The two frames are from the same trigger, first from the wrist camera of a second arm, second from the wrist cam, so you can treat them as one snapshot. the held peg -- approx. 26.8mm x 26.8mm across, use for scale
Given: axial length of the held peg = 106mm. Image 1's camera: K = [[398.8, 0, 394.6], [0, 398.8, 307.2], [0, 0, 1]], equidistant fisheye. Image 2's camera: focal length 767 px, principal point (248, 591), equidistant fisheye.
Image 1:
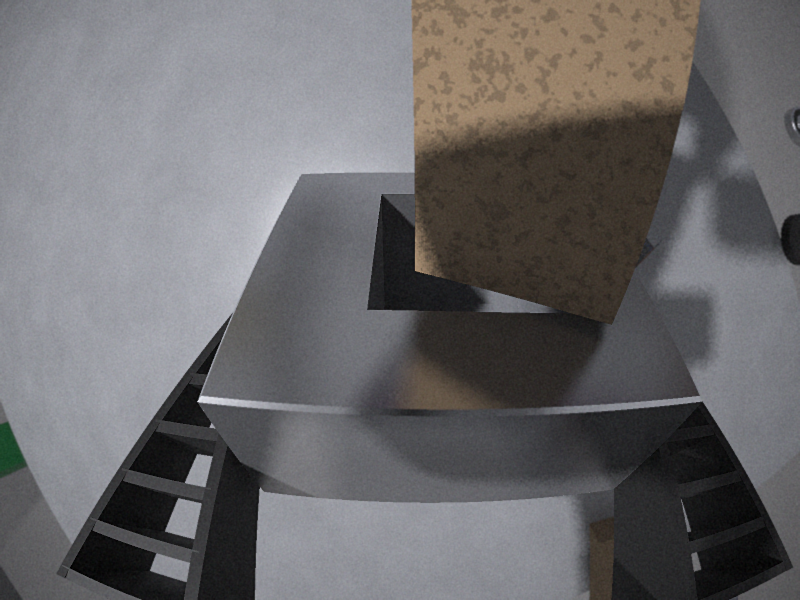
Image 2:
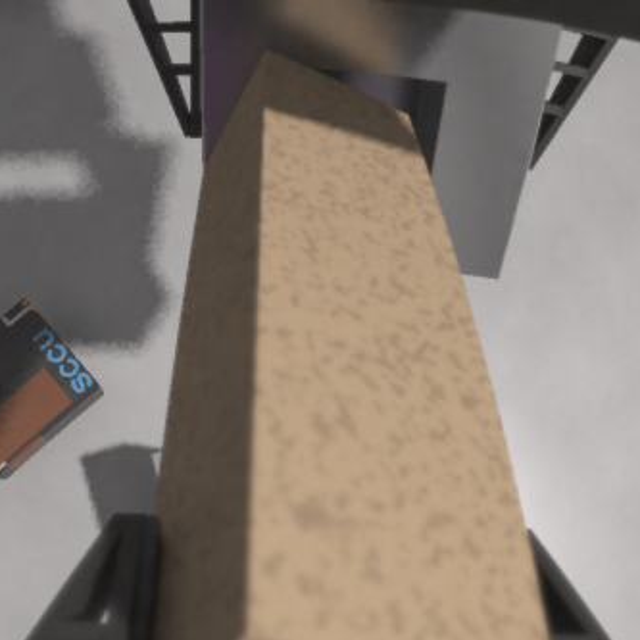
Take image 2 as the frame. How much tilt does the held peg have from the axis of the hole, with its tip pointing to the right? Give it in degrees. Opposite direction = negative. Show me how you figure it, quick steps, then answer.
Tip at (303, 142)
50 mm back along its center line: (313, 307)
If it were straight, that would be at (302, 298)
The difference has a component of 10.4 px to the right
At about 8.0 px/mm, that's 10.4 / 8.0 = 1.3 mm
Its back end leans asin(1.3 / 50) = 1° that way, so its tip points to the left
So: -1
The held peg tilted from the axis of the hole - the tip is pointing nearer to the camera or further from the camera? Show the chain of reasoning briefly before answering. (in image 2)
Tip at (303, 142)
50 mm back along its center line: (313, 307)
If it were straight, that would be at (302, 298)
The difference has a component of 9.9 px further from the camera
At about 6.4 px/mm, that's 9.9 / 6.4 = 1.5 mm
Its back end leans asin(1.5 / 50) = 2° that way, so its tip points nearer to the camera
So: nearer
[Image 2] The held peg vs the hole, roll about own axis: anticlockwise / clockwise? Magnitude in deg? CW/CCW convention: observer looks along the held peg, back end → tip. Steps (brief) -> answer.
Across its tip, its midline runs from (232, 113) to (369, 172)
Matched to the hole, that would run from (226, 139) to (379, 147)
So it's rolled about 23° clockwise
So: 23° clockwise
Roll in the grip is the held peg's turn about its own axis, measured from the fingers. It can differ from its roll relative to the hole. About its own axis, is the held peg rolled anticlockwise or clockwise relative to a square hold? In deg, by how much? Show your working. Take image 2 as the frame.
Across its tip, its midline runs from (232, 113) to (369, 172)
Square in the fingers, that would run from (226, 139) to (379, 147)
So it's rolled about 24° clockwise
So: 24° clockwise
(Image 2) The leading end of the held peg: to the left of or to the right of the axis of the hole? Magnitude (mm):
8.1 mm left
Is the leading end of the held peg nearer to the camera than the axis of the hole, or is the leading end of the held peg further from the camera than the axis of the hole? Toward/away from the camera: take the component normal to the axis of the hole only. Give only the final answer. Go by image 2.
nearer
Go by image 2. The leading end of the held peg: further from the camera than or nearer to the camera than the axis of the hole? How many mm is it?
2.2 mm nearer
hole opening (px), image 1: (475, 242)
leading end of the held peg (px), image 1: (529, 244)
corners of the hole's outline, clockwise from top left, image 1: (381, 193), (542, 200), (598, 313), (367, 309)
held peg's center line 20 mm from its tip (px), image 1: (550, 116)
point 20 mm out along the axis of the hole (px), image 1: (490, 115)
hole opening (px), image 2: (350, 149)
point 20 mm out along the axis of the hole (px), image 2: (356, 198)
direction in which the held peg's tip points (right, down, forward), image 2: [0.03, -0.85, 0.52]
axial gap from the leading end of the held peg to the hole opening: 0.8 mm
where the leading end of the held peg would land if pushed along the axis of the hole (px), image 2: (303, 140)
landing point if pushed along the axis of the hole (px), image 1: (528, 248)
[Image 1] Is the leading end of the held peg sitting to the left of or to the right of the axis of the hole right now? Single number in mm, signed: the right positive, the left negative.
8.3
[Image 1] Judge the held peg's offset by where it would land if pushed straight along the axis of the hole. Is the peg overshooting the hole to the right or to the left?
right
